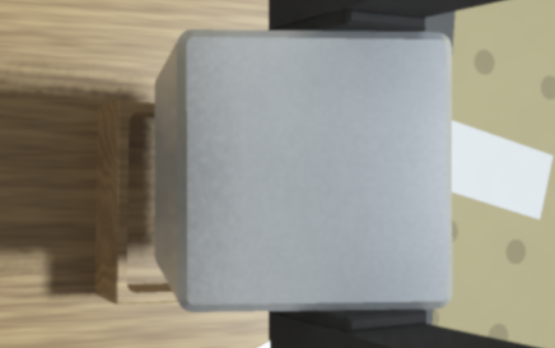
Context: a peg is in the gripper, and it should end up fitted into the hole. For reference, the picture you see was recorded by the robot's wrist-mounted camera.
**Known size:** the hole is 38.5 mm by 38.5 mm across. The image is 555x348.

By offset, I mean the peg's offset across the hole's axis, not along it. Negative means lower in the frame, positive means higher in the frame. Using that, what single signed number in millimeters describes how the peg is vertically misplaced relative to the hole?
+7 mm
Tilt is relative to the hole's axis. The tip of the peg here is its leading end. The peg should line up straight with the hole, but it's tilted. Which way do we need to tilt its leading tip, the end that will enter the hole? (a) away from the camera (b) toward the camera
b
